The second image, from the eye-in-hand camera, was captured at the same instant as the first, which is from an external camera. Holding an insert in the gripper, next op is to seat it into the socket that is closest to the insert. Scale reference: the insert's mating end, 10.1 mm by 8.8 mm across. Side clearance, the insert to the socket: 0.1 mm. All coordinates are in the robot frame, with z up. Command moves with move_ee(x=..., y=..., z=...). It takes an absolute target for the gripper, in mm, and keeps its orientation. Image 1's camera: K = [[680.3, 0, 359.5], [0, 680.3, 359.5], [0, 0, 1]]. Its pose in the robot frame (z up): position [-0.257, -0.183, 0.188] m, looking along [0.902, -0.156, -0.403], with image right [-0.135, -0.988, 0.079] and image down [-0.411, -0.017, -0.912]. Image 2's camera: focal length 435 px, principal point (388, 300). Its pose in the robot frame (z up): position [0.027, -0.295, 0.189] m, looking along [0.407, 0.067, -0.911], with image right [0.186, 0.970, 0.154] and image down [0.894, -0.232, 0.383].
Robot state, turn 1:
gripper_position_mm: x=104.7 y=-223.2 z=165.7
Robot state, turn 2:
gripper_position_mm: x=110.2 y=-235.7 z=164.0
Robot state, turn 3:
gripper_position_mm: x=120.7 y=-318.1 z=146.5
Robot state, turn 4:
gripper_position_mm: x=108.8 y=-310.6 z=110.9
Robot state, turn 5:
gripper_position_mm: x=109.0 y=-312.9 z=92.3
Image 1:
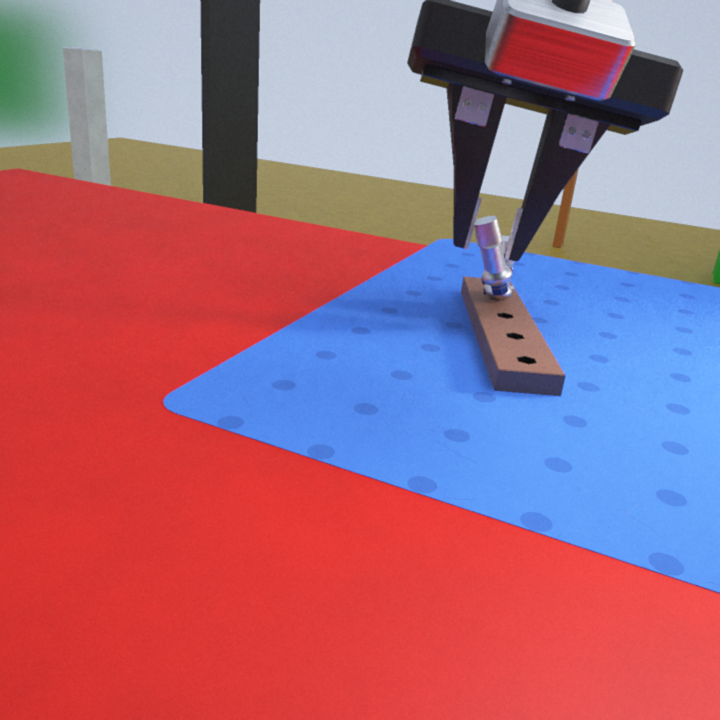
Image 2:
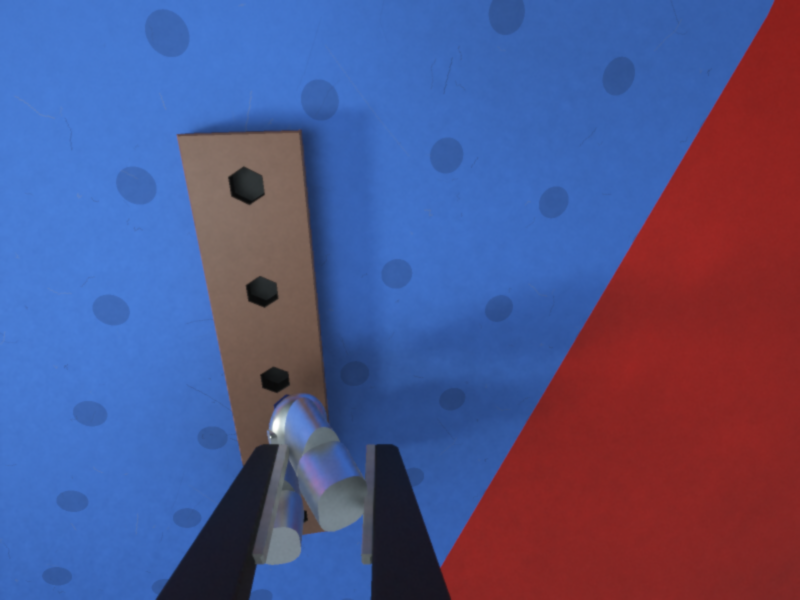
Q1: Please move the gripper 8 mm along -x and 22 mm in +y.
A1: move_ee(x=101.0, y=-290.9, z=92.3)
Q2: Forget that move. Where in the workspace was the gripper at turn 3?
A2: x=120.7 y=-318.1 z=146.5
